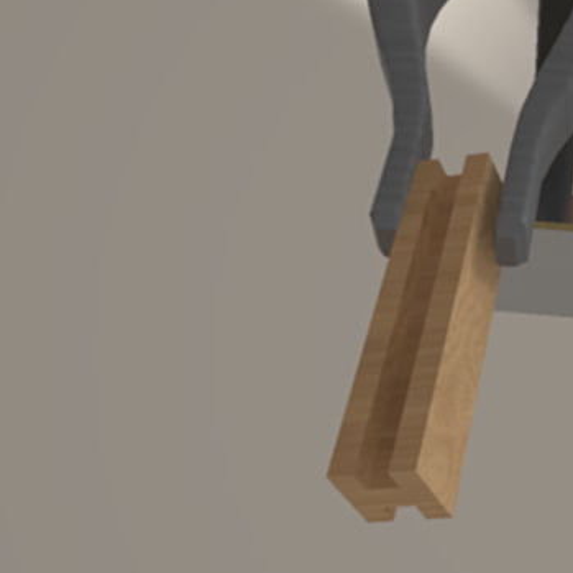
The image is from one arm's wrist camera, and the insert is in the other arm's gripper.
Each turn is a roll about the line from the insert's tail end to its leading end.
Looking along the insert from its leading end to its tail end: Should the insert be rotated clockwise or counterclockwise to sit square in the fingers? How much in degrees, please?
15° clockwise

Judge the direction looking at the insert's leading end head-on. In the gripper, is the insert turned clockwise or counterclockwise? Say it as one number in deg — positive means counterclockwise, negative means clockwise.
15

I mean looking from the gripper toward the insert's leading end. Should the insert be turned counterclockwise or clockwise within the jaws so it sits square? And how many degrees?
15° counterclockwise
